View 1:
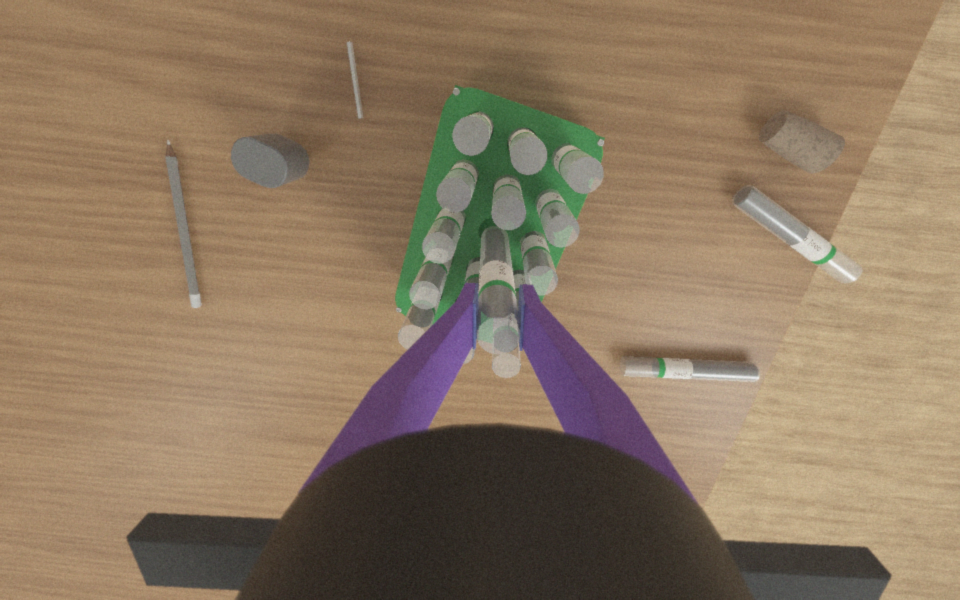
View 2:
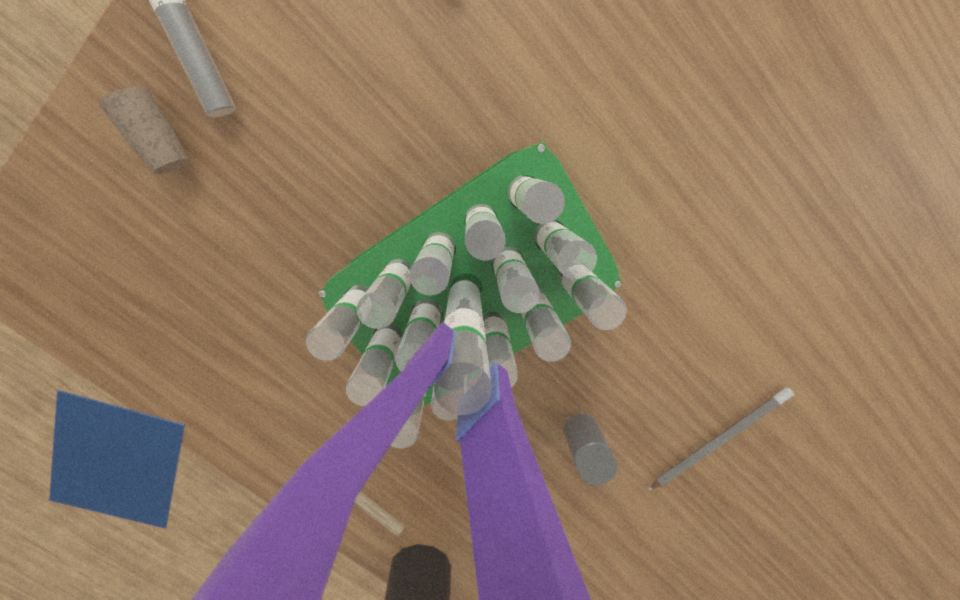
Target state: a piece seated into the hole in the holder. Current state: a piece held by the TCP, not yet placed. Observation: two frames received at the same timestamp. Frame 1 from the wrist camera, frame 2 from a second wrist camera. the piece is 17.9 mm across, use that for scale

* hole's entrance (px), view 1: (492, 231)
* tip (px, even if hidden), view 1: (494, 238)
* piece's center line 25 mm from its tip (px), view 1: (495, 252)
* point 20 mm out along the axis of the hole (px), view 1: (492, 240)
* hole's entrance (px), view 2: (466, 288)
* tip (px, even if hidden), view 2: (464, 295)
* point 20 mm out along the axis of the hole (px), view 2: (466, 298)
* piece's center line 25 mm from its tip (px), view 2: (464, 306)
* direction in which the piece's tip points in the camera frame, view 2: [-0.03, -0.26, 0.97]
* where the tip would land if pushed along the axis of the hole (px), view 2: (464, 287)
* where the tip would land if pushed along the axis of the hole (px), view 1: (495, 231)
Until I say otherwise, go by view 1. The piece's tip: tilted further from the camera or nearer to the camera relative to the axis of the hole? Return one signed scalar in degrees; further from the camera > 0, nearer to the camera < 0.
-3
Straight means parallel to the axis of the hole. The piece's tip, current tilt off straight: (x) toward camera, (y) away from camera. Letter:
x
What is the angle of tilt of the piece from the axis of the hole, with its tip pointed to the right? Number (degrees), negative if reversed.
-2
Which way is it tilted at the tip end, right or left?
left
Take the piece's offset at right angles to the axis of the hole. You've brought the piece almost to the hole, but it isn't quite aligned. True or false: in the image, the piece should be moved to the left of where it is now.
True
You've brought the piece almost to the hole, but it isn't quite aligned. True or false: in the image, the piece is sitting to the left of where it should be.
False
